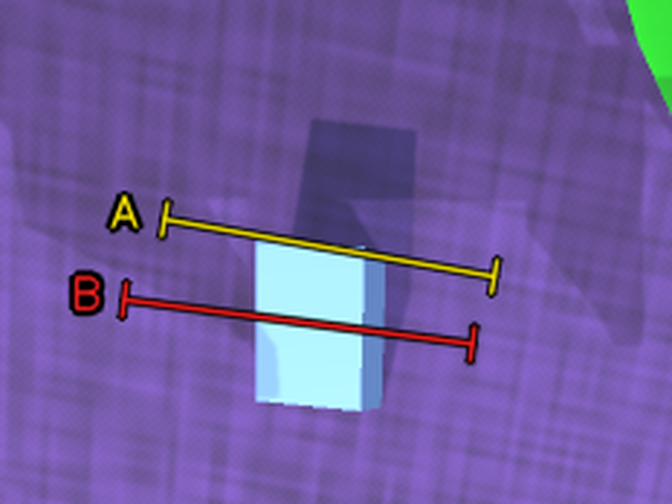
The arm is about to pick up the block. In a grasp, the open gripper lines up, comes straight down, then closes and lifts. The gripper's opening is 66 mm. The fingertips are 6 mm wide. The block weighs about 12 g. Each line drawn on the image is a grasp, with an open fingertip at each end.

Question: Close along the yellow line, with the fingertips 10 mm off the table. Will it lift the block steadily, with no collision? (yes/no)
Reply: yes
